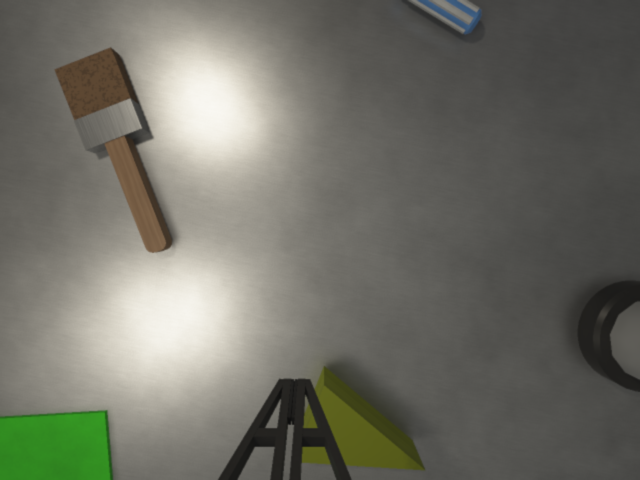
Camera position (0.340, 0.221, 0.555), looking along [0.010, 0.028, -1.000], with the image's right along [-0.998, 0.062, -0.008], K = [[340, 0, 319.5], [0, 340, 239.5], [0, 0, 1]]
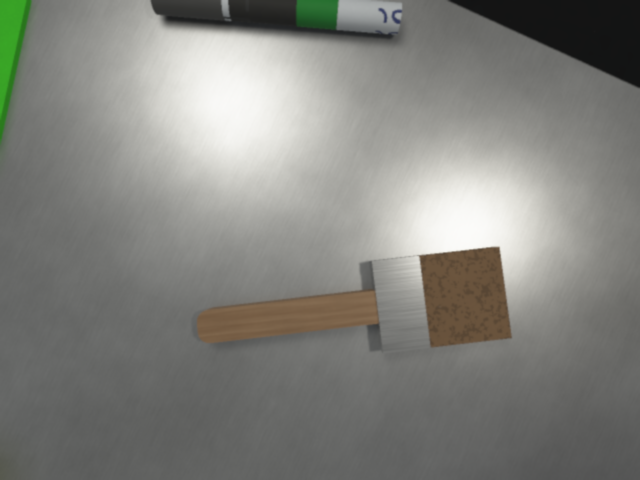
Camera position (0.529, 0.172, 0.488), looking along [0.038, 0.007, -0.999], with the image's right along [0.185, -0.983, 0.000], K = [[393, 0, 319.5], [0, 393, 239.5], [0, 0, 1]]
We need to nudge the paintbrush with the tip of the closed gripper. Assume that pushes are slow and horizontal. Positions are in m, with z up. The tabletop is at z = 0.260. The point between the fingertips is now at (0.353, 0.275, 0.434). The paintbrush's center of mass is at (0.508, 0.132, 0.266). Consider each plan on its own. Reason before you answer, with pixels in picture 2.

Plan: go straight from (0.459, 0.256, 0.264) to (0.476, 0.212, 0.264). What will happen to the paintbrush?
Center of mass: (382, 304)
Path: (150, 349) to (232, 334)
Looking along the push, its line passes 0.002 m right of the center of mass.
That leaves almost no lever to turn it.
Answer: It slides along with almost no turn.

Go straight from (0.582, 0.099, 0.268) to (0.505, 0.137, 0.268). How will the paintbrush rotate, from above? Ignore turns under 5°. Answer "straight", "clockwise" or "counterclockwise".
Center of mass: (382, 304)
Path: (463, 187) to (373, 308)
Looking along the push, its line passes 0.003 m right of the center of mass.
That leaves almost no lever to turn it.
Answer: straight
